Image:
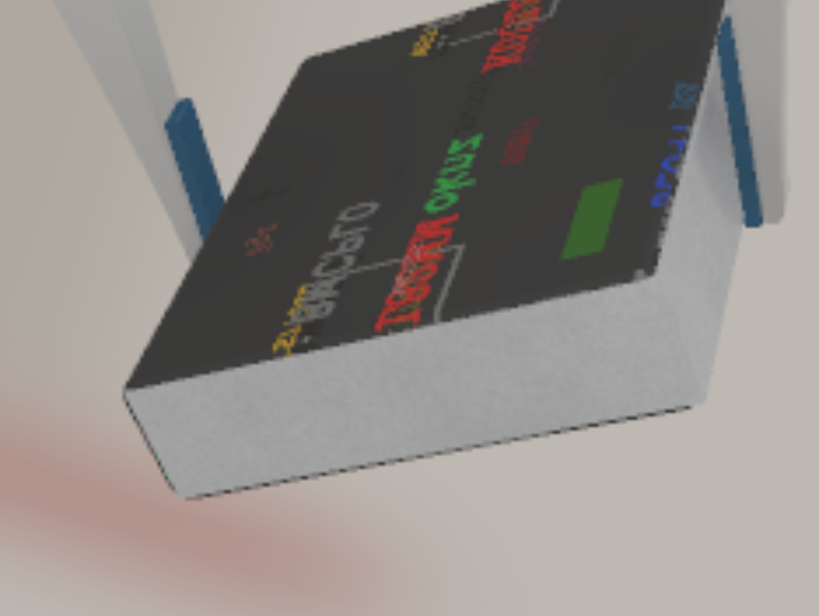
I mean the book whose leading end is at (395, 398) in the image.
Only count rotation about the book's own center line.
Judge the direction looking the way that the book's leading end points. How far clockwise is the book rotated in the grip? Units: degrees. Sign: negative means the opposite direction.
7
